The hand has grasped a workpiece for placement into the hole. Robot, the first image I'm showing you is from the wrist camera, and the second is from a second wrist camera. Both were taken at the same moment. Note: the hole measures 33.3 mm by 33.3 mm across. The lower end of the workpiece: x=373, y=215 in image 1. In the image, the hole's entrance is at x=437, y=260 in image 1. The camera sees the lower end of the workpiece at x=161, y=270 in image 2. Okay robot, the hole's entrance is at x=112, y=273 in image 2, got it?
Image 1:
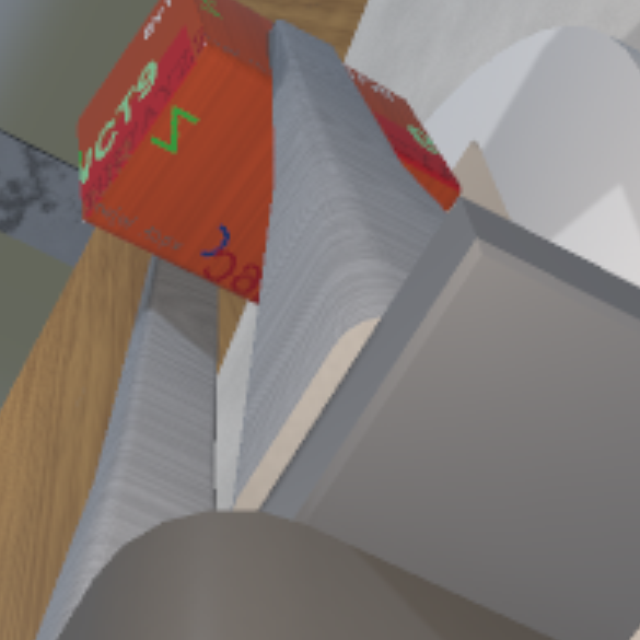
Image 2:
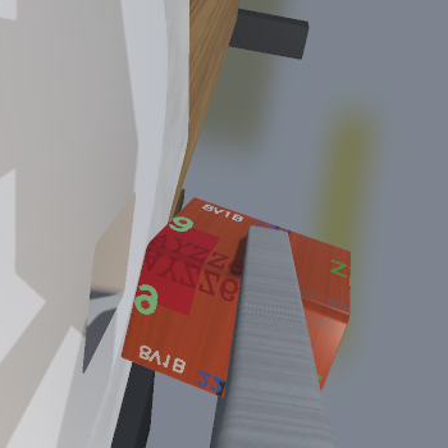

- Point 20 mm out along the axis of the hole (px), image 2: x=191, y=285
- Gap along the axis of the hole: 11.3 mm

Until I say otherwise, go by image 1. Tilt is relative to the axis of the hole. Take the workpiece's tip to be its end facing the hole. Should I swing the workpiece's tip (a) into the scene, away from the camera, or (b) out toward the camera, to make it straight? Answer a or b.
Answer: b

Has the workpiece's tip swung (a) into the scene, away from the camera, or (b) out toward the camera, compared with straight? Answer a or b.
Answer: a
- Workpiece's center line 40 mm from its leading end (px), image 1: x=169, y=105
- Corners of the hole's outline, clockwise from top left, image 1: x=474, y=135, x=513, y=226, x=395, y=401, x=376, y=287

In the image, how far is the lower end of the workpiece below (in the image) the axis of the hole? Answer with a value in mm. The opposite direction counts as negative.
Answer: -1.7
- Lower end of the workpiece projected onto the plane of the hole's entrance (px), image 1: x=433, y=246
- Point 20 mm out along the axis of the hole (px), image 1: x=329, y=204
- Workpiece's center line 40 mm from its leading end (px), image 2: x=306, y=324
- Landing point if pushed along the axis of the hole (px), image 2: x=117, y=263

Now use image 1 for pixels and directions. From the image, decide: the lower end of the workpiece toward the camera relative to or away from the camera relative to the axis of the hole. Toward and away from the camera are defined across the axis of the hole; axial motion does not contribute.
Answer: Away

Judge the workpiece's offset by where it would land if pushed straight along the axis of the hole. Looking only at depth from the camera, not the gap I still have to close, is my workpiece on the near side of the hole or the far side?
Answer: It's on the far side.

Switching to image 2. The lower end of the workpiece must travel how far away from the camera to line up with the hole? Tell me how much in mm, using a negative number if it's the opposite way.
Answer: -4.0
